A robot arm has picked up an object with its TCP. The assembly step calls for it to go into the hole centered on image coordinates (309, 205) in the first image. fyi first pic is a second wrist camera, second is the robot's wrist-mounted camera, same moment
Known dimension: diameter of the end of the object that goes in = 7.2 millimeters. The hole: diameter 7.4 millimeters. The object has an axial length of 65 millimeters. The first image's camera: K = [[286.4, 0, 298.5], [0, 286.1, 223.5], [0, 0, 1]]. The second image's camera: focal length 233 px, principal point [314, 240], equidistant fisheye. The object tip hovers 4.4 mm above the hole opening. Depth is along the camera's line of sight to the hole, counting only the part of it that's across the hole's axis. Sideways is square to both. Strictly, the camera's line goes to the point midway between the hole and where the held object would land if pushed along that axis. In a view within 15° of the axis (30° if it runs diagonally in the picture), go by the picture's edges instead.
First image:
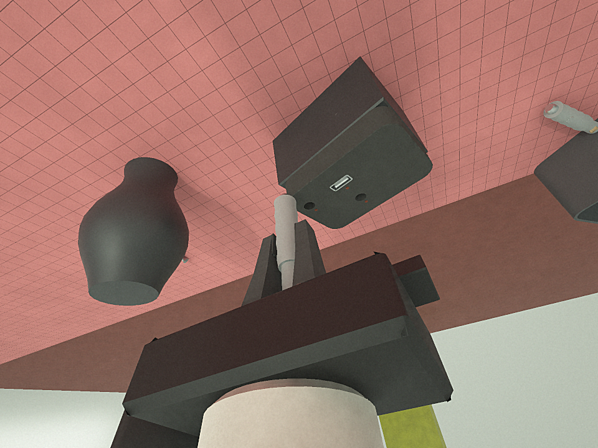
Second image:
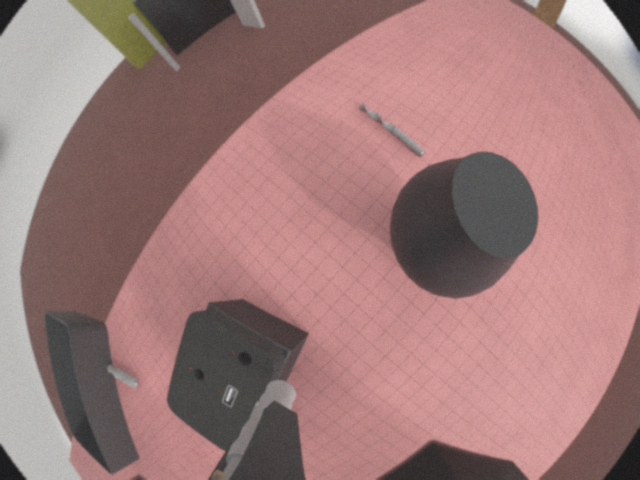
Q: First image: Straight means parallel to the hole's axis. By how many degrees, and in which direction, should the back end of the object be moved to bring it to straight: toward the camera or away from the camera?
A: 8°, away from the camera

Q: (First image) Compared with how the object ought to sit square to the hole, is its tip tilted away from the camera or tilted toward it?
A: Away from the camera

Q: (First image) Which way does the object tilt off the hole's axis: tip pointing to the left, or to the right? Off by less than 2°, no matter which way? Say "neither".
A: neither

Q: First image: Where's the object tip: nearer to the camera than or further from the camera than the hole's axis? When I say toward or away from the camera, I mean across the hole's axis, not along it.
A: nearer
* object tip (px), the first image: [284, 196]
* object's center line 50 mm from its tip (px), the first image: [290, 266]
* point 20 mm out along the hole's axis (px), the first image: [314, 231]
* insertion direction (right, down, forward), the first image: [-0.14, -0.80, 0.58]
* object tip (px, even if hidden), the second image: [283, 386]
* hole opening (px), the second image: [244, 358]
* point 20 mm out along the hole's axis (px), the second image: [223, 371]
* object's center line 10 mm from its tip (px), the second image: [278, 397]
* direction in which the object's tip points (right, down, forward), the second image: [0.09, 0.07, 0.99]
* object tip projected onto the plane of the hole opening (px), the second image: [286, 382]
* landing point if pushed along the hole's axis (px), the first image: [283, 191]
